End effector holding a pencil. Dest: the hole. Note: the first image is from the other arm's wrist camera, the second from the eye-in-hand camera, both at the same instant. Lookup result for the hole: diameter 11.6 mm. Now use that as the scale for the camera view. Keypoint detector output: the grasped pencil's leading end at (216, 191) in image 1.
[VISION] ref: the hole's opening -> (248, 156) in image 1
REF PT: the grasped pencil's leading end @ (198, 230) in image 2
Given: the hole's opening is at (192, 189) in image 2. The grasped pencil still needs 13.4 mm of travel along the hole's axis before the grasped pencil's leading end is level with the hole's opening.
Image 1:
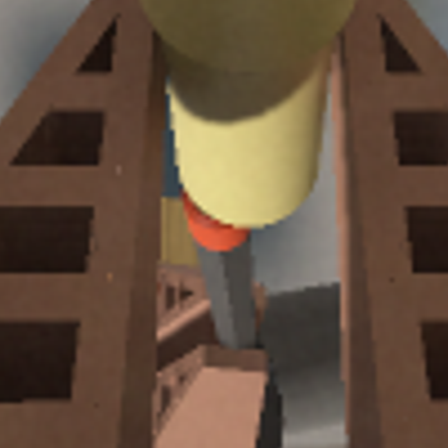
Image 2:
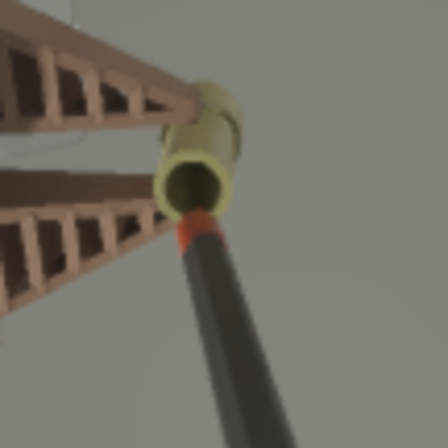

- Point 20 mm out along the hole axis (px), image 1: (249, 224)
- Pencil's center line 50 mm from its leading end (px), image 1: (228, 271)
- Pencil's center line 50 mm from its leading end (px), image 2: (229, 336)
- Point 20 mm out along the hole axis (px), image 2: (187, 222)
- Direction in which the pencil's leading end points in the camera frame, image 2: [-0.18, -0.49, 0.85]
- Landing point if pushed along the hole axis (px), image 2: (201, 208)
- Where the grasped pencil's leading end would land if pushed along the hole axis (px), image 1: (214, 143)

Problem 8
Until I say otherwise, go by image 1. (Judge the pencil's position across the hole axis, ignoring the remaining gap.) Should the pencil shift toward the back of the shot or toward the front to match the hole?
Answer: Toward the front

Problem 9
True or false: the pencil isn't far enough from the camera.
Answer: False

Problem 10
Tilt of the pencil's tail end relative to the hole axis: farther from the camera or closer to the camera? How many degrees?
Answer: Farther, 8.0°

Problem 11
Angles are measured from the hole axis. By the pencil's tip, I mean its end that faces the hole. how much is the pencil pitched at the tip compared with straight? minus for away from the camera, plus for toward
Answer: +8.0°

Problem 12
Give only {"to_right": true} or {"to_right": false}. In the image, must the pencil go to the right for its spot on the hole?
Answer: {"to_right": true}

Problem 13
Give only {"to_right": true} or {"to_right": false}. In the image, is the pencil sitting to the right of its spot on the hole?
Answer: {"to_right": false}

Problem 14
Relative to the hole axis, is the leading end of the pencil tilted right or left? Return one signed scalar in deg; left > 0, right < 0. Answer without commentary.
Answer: 1.0

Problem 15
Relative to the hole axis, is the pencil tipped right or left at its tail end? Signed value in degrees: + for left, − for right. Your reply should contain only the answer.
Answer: -1.0
